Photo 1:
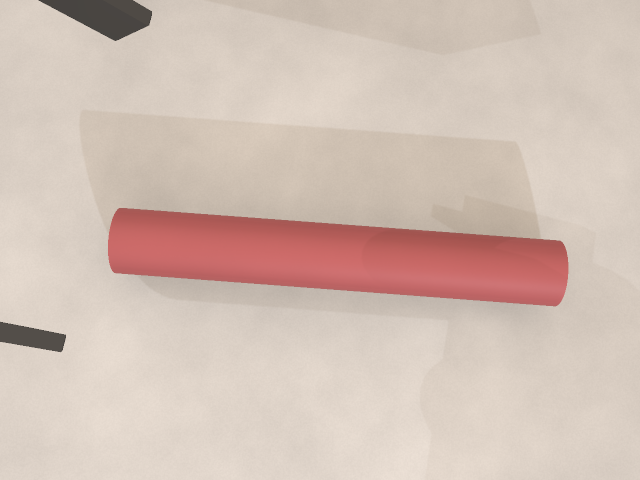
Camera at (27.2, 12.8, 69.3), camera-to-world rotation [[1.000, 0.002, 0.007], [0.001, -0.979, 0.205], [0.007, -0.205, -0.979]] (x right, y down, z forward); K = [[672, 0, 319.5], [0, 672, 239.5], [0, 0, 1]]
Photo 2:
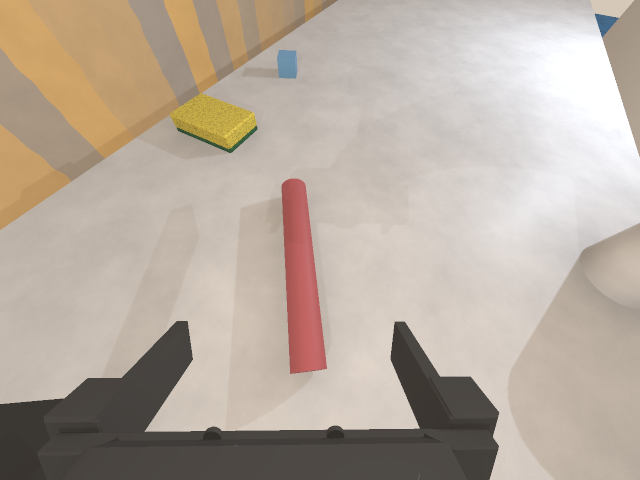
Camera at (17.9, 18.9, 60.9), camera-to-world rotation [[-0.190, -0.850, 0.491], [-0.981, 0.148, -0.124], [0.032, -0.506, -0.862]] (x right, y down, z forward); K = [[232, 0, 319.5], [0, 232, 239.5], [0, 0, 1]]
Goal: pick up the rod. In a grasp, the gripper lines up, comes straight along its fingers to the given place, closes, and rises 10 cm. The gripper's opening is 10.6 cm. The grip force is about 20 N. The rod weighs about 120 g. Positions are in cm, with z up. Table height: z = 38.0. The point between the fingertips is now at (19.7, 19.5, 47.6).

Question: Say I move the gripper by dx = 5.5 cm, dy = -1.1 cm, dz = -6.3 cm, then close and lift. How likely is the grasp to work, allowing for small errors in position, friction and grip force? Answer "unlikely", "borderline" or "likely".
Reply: borderline
